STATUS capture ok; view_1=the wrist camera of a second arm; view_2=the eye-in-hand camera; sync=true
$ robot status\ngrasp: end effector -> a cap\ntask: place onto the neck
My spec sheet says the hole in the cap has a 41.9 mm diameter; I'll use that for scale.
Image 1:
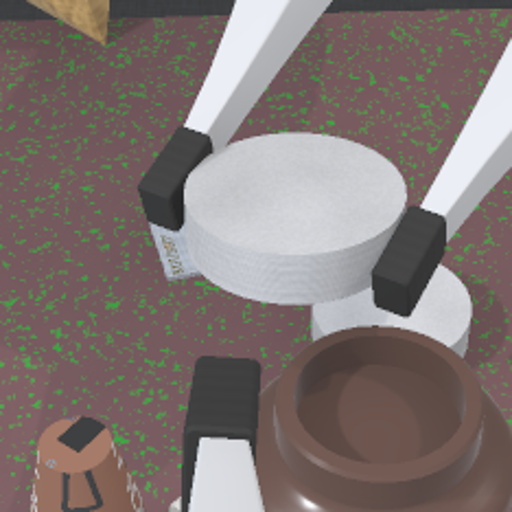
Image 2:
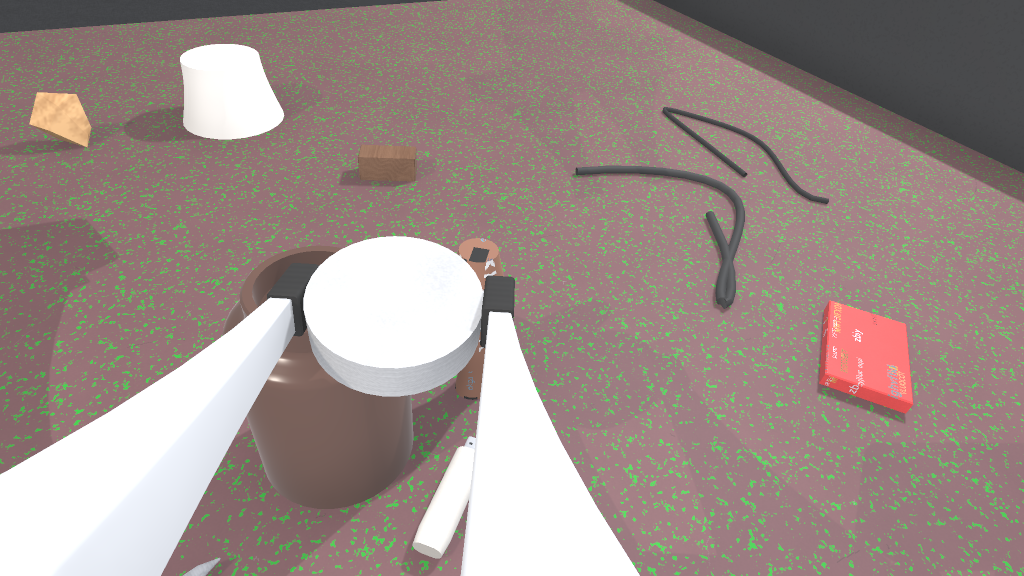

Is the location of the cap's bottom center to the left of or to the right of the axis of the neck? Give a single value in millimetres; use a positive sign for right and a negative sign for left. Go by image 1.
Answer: -18
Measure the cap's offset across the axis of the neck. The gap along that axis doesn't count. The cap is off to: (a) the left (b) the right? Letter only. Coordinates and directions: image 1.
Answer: a
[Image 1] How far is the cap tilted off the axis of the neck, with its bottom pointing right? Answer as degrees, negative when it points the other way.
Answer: 0.1
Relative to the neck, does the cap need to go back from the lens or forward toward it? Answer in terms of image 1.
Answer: Forward toward the lens, 36 mm.
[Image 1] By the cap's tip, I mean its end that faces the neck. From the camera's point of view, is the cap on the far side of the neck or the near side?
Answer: The far side
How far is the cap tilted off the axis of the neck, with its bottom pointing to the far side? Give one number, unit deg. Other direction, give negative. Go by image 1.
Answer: -6.5
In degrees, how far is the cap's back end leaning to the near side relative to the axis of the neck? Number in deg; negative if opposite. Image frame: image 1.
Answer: -6.5
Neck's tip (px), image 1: [379, 397]
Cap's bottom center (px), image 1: [295, 239]
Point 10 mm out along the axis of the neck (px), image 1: [382, 361]
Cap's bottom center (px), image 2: [396, 325]
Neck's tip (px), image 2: [310, 284]
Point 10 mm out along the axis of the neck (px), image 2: [305, 258]
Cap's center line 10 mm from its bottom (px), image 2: [396, 301]
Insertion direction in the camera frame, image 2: [-0.08, 0.76, 0.65]
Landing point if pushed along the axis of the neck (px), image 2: [398, 348]
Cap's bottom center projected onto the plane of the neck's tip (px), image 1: [295, 271]
